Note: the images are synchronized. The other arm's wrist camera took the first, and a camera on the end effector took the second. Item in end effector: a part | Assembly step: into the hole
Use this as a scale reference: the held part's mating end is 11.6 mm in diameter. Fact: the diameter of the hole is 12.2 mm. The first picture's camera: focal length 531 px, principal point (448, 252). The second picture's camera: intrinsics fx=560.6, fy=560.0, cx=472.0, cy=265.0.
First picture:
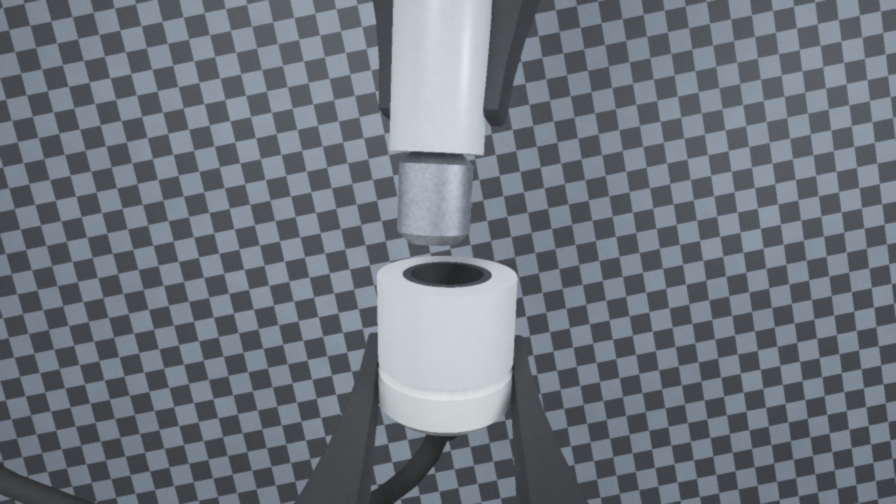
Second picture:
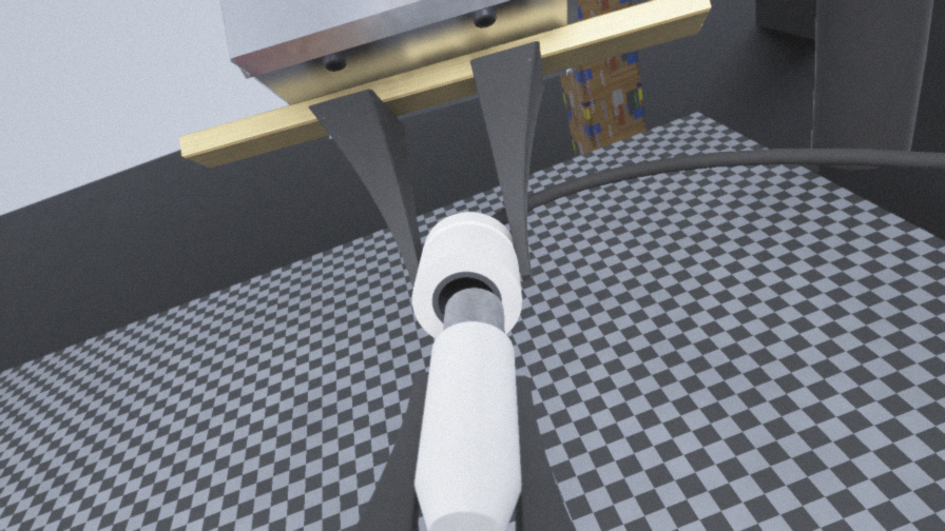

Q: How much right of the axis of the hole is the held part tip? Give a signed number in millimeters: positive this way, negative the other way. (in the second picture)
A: 1.7
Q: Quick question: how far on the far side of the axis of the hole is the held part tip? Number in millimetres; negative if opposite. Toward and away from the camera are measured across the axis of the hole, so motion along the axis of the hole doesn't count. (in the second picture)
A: -2.5
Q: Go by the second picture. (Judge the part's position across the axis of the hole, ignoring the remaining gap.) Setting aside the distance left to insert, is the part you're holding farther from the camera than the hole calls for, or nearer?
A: Nearer
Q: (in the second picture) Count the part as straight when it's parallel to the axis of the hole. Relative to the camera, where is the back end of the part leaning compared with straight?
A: Away from the camera
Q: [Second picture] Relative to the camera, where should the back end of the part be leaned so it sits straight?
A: Toward the camera
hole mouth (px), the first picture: (447, 273)
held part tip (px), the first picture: (433, 242)
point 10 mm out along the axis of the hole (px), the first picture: (448, 214)
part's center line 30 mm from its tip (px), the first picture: (440, 45)
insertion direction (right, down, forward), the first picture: [-0.02, 0.97, 0.25]
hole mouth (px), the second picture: (467, 302)
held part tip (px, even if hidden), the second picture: (474, 307)
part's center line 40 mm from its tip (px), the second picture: (468, 479)
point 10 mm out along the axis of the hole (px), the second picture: (465, 328)
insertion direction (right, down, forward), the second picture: [0.03, -0.45, 0.89]
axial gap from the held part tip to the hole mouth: 5.8 mm
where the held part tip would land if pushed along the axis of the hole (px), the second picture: (475, 292)
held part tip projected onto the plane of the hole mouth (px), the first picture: (432, 276)
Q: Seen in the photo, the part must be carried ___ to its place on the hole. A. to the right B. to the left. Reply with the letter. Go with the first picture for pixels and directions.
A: A
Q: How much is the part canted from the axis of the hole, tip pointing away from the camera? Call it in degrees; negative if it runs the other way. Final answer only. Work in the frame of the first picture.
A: -5
